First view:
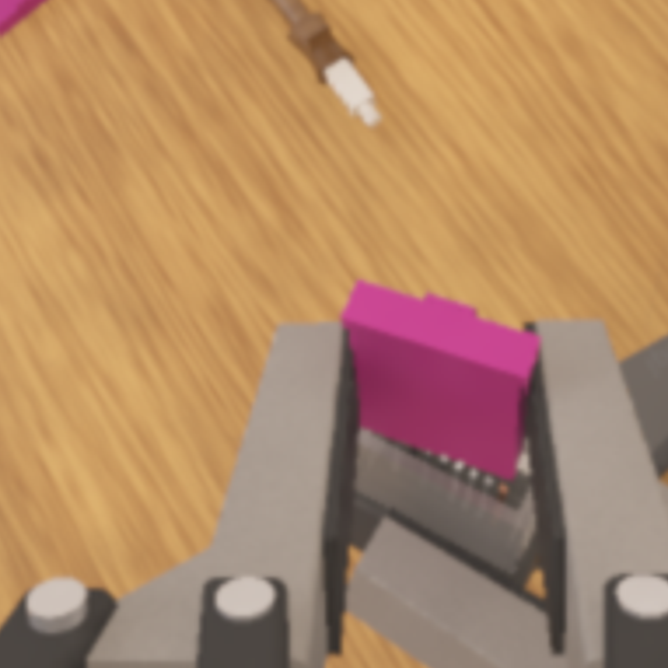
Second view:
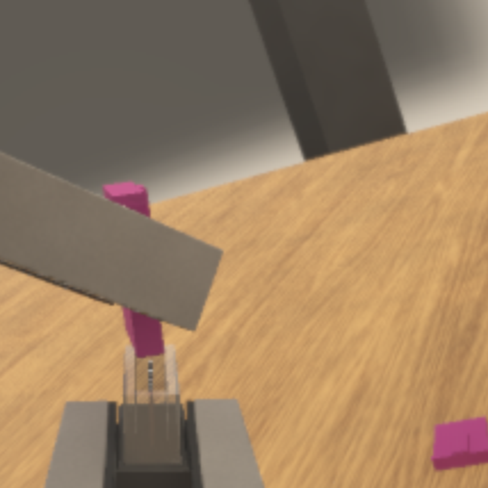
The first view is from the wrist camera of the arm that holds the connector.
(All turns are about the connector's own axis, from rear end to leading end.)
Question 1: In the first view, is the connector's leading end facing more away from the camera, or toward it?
Away
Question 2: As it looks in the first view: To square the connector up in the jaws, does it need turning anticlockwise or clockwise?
Anticlockwise
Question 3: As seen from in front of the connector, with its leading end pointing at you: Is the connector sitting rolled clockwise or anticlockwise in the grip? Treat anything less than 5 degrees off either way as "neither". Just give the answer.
Anticlockwise
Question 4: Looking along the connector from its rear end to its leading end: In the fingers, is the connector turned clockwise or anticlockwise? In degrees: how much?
Clockwise, 21 degrees
